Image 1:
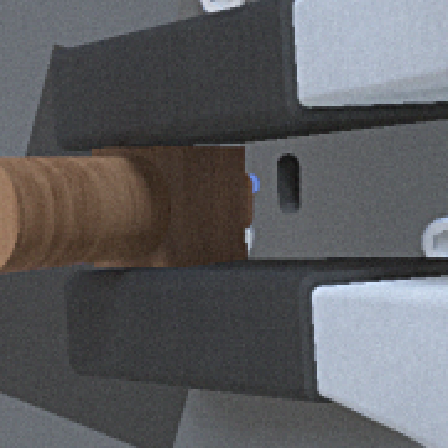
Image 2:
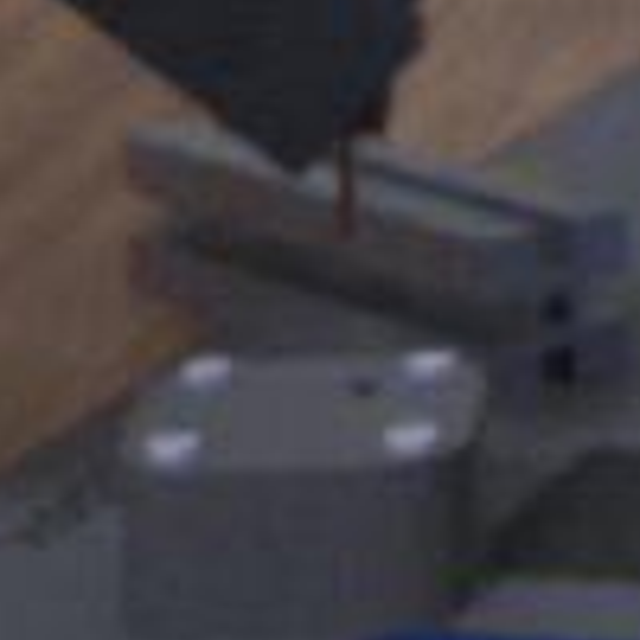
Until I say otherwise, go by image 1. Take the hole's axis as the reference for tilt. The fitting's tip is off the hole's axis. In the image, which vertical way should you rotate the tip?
Up
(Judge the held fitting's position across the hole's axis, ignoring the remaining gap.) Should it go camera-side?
No.
